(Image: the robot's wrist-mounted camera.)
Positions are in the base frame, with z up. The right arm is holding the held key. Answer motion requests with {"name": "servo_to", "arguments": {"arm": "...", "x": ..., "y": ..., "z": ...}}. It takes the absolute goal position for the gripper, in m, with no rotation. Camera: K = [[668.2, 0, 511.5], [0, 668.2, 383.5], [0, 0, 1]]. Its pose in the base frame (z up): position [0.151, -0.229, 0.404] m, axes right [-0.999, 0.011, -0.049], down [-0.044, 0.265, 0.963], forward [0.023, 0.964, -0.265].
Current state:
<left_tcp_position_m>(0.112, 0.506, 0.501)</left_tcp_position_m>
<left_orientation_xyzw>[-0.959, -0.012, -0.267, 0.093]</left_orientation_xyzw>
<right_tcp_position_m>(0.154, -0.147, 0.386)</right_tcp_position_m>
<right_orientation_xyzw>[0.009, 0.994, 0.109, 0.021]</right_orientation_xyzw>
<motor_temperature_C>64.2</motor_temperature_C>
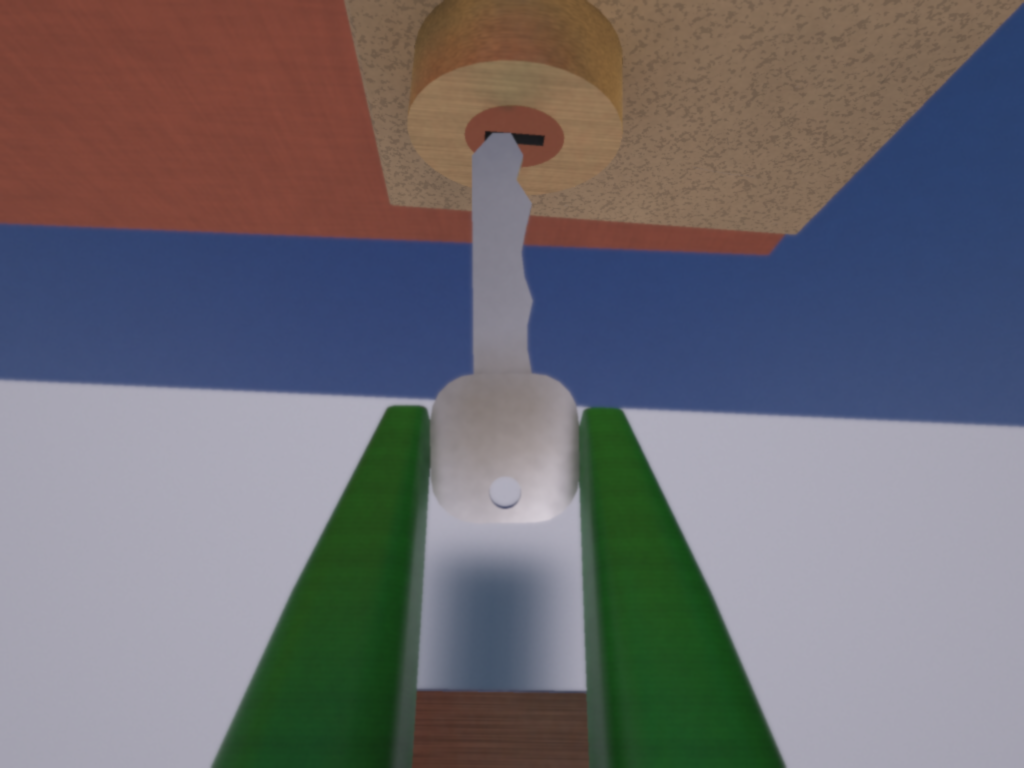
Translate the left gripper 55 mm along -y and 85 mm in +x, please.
{"name": "servo_to", "arguments": {"arm": "left", "x": 0.197, "y": 0.451, "z": 0.501}}

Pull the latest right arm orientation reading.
[0.009, 0.994, 0.109, 0.021]
